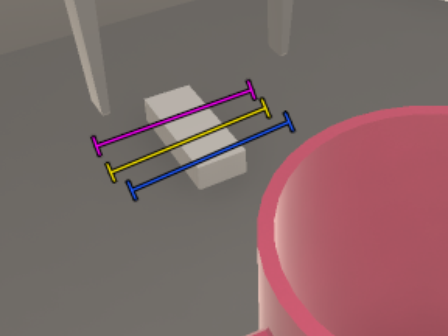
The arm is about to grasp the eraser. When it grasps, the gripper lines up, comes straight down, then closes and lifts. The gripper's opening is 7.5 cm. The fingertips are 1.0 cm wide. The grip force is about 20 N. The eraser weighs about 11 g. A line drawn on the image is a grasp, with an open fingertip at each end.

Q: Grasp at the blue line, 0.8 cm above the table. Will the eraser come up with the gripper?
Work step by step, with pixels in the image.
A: Open fingertips: (131, 190) and (289, 121)
Way in: clear.
The fingers overlap it by 0.4 cm from their tips.
Width at the pads: 2.1 cm
Once gripped, the pads press on it head-on.
Weight: about 11 g
Center of mass: (193, 134), 1.9 cm horizontally from the middle of where it's gripped
The pads can hold that.
Answer: Yes
